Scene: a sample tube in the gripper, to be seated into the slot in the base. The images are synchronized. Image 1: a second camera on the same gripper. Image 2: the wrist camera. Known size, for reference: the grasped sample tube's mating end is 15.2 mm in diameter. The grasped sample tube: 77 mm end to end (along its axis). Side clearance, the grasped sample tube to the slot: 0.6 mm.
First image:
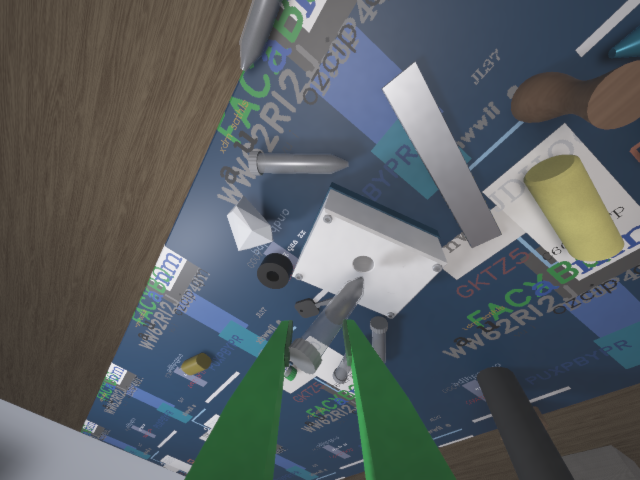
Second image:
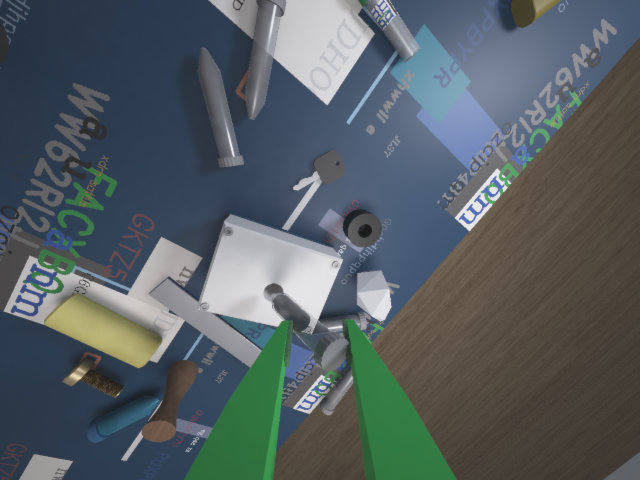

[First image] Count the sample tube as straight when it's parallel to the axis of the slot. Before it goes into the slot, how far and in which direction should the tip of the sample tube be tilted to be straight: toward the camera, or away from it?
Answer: 3° toward the camera

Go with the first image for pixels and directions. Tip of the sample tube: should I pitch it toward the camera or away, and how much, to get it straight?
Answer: Toward, 3°

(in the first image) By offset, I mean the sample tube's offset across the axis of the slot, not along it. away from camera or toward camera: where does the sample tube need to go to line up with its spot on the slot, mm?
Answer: toward camera, 3.9 mm

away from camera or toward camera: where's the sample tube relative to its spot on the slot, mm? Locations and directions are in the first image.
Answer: away from camera, 3.9 mm

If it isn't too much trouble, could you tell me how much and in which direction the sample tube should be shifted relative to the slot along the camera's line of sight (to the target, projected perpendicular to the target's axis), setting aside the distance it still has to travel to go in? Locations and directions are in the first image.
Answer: 3.9 mm toward the camera

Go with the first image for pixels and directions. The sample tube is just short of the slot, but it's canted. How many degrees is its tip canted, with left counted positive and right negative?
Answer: -23°

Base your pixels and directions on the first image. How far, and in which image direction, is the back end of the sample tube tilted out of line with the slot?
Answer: 23° to the left

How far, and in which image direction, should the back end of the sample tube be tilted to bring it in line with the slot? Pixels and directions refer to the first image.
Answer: 23° to the right
